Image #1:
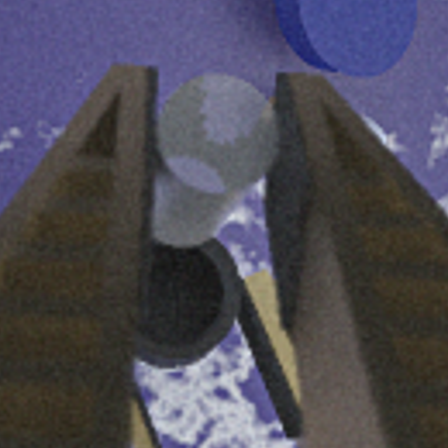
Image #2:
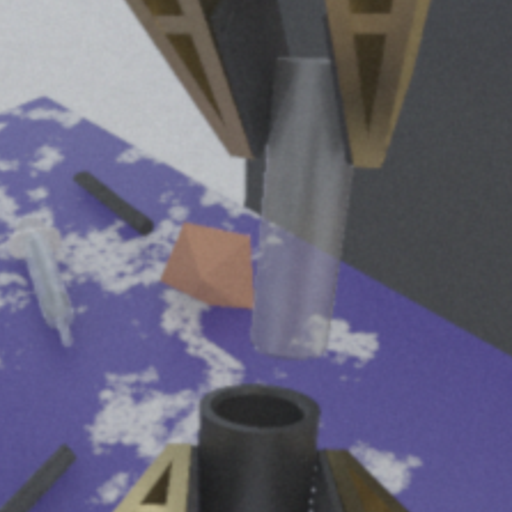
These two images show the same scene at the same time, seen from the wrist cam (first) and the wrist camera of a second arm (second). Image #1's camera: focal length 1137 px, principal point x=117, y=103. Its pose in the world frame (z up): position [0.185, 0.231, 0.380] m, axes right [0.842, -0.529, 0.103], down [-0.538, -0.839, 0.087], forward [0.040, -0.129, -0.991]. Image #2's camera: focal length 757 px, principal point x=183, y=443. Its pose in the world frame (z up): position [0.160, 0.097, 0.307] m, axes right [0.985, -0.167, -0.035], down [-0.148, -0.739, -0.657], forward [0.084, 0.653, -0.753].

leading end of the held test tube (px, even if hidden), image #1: x=181, y=202
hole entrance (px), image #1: x=174, y=290
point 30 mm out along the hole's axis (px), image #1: x=185, y=258
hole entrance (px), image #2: x=259, y=406
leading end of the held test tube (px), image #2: x=288, y=347
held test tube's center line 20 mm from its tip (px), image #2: x=301, y=232
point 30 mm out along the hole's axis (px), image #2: x=271, y=221
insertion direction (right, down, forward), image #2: [-0.02, 0.89, 0.45]
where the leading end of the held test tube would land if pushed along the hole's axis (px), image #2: x=285, y=383
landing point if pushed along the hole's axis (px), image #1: x=179, y=211

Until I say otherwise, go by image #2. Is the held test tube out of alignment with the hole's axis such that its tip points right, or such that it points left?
left

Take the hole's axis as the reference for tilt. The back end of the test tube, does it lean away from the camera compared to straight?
No

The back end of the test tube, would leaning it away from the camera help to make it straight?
Yes

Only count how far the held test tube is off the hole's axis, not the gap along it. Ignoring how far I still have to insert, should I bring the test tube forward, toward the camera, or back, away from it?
I should bring it forward.

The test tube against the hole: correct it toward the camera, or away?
toward the camera

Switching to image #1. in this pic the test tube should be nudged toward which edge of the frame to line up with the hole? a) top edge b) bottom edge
b

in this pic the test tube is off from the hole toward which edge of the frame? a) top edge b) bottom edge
a
